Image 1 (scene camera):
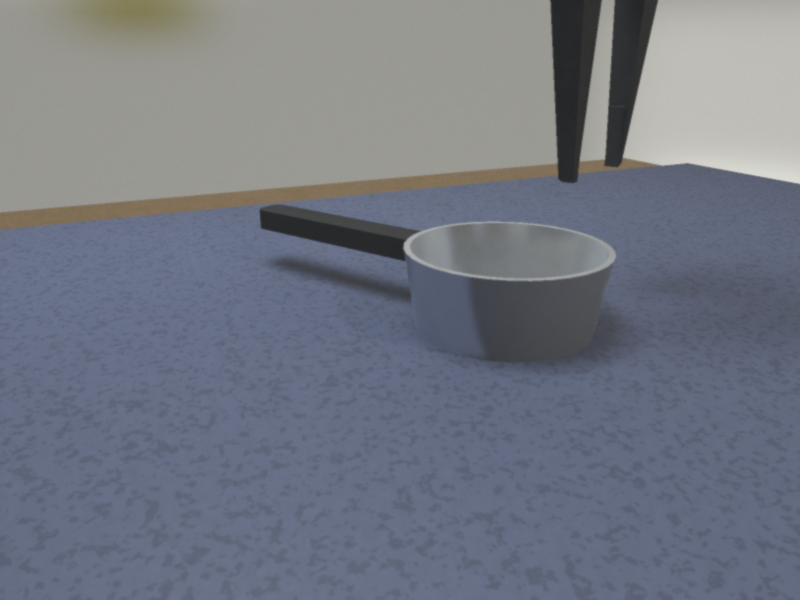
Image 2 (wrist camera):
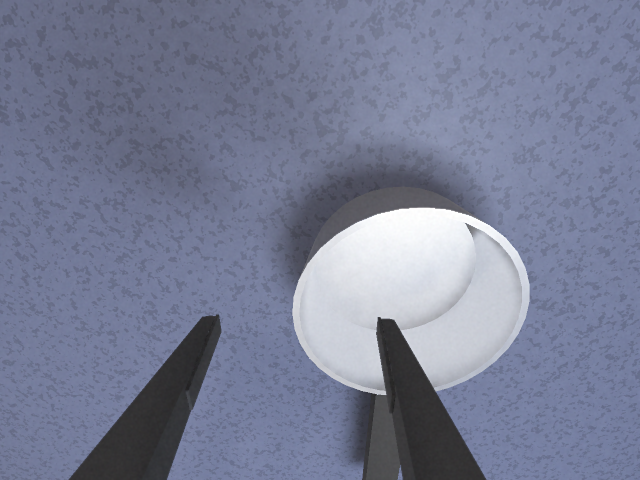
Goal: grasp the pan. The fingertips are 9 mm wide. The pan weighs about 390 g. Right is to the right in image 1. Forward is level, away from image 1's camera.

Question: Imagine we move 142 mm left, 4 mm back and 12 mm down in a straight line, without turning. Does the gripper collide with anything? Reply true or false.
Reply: false
